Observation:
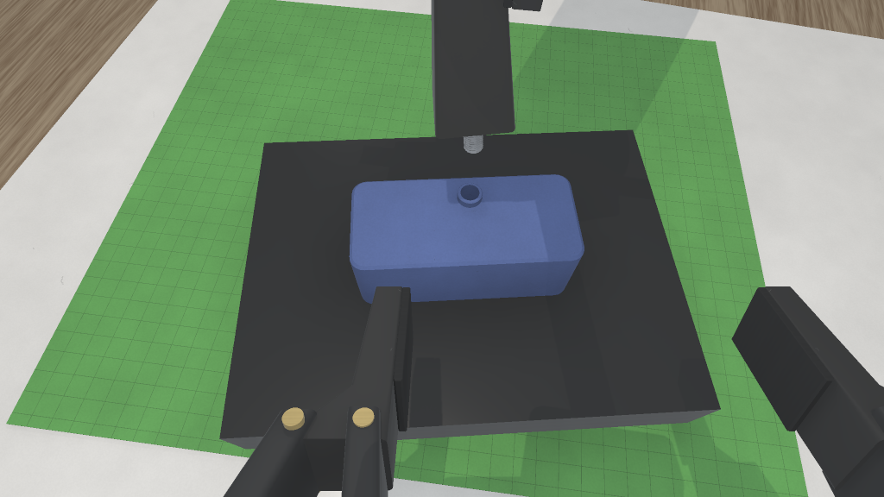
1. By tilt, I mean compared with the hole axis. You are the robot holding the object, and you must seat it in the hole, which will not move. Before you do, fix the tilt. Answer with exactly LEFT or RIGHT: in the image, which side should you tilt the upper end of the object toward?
RIGHT
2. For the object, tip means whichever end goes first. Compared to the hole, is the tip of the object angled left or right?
Right.
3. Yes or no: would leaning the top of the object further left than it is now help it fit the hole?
no
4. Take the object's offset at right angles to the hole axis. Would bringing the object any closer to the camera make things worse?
No
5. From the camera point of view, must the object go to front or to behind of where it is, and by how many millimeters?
To front, 5.6 mm
